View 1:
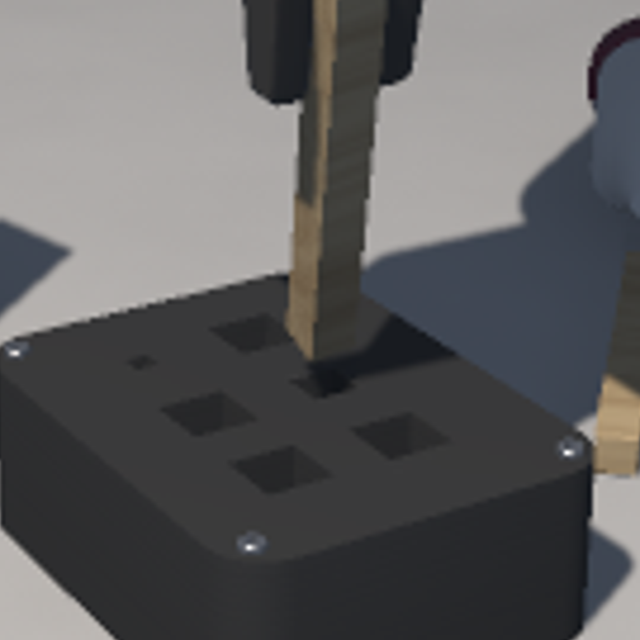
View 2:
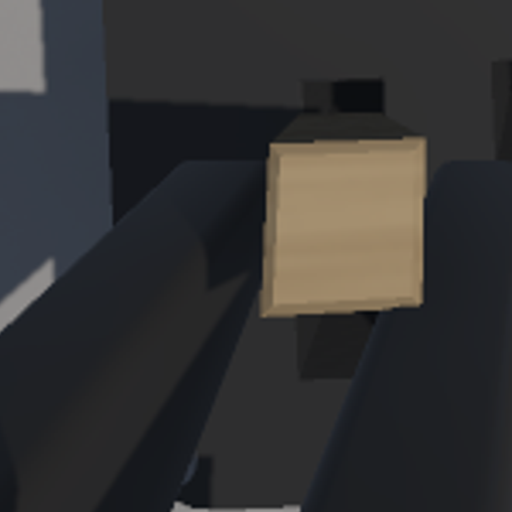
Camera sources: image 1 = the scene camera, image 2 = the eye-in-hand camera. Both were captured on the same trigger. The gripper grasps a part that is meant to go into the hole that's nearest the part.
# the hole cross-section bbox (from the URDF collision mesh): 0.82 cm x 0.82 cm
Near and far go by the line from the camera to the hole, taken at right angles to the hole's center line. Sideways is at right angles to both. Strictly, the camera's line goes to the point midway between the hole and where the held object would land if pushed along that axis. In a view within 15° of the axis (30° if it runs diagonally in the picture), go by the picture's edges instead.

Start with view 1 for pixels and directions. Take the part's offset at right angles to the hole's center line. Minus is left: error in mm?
-1 mm

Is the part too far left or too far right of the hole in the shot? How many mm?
Left, 1 mm

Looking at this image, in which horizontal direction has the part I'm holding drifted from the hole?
To the left.

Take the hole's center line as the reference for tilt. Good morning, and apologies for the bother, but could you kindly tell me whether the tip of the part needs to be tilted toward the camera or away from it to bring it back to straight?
Toward

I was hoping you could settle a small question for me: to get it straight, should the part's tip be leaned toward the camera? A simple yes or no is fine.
Yes

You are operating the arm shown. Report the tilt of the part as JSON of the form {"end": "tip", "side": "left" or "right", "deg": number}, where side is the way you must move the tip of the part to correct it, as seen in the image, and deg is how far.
{"end": "tip", "side": "right", "deg": 2.3}

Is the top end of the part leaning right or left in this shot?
Right.

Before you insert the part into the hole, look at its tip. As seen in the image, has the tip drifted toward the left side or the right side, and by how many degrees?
The left side, 2.3 degrees
